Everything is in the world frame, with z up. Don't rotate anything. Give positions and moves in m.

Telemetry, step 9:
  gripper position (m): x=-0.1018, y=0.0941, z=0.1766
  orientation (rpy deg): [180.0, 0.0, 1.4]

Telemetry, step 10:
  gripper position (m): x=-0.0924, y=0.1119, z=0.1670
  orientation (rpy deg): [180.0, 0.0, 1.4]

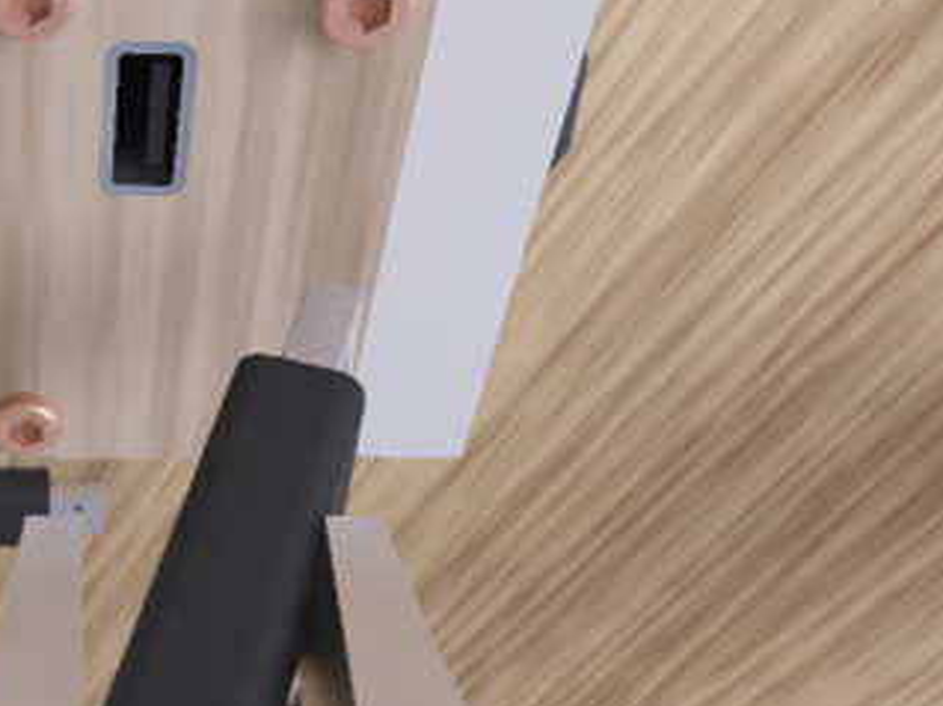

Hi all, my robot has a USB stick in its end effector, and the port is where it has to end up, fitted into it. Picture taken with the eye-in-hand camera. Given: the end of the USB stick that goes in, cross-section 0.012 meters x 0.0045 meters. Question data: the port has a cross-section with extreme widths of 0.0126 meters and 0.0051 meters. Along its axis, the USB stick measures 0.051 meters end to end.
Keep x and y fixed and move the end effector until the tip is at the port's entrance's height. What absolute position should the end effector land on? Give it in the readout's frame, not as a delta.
x=-0.0924, y=0.1119, z=0.1553
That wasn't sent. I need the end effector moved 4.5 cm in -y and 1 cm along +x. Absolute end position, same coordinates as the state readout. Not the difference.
x=-0.0824, y=0.0669, z=0.1670
